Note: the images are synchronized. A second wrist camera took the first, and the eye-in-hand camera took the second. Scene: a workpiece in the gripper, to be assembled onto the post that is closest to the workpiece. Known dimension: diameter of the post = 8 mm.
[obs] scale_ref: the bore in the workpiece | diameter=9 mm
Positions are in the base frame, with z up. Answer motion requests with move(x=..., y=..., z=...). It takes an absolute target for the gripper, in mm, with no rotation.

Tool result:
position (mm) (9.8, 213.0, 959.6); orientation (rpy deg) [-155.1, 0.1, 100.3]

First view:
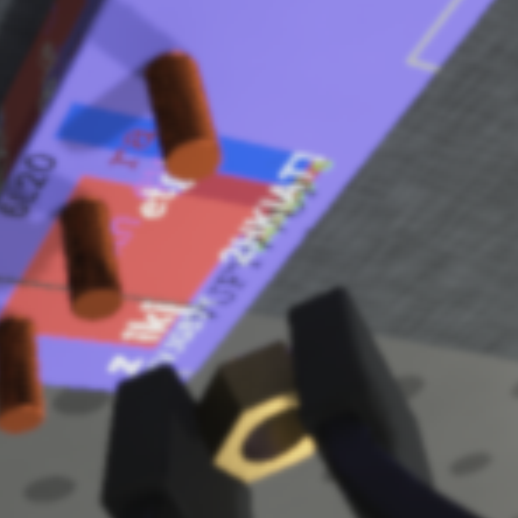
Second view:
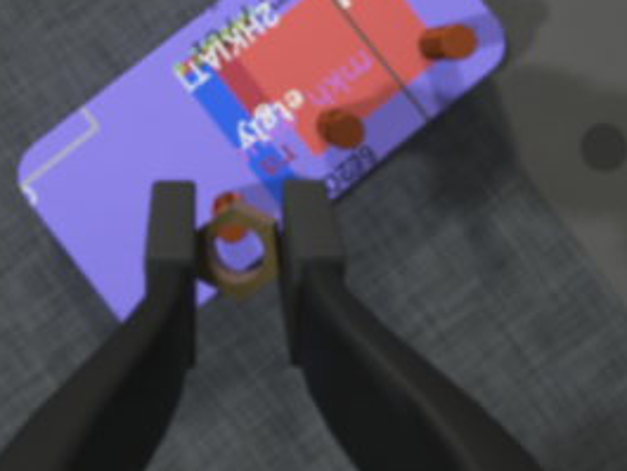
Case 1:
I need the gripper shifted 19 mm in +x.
move(x=28.8, y=213.0, z=959.6)
